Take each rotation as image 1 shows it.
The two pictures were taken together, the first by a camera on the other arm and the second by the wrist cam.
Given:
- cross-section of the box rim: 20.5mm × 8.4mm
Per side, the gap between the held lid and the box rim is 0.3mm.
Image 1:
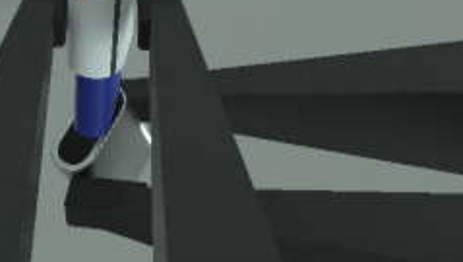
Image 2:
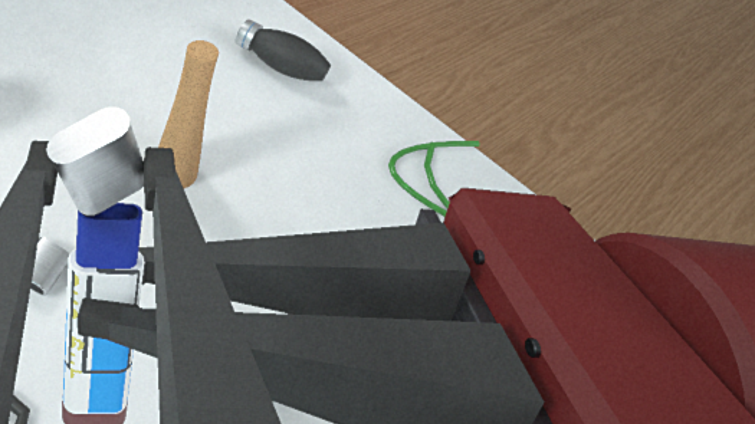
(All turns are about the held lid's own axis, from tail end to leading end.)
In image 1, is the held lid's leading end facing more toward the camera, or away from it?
Toward
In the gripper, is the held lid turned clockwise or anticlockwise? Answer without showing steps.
Clockwise
